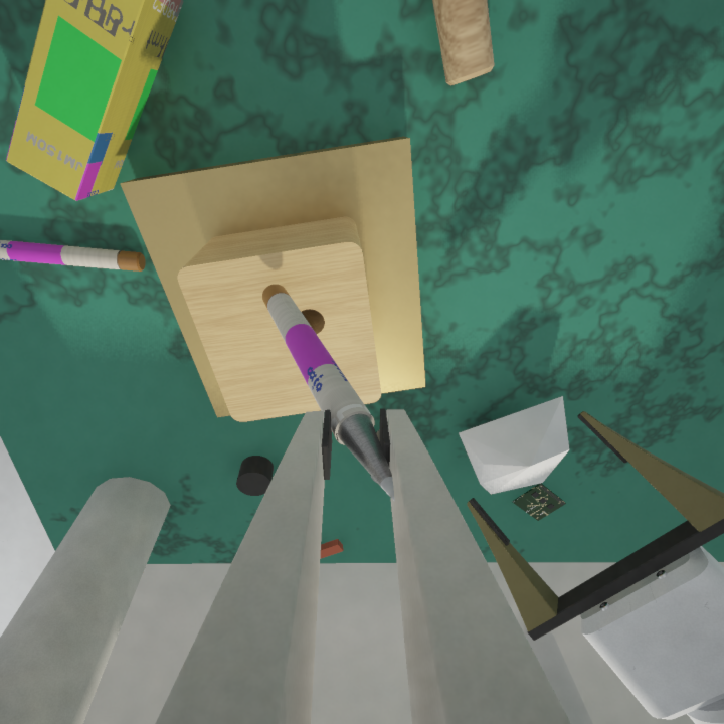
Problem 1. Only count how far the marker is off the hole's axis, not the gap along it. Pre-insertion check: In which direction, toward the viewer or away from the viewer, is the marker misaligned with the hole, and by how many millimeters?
Toward the viewer, 14.0 mm

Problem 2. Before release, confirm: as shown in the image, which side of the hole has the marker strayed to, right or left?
Left

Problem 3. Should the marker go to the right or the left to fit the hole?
It should go to the right.

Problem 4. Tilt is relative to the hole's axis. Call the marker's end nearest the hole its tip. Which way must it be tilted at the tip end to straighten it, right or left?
right

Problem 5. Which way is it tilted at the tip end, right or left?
left

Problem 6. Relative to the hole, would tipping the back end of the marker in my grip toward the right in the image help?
No
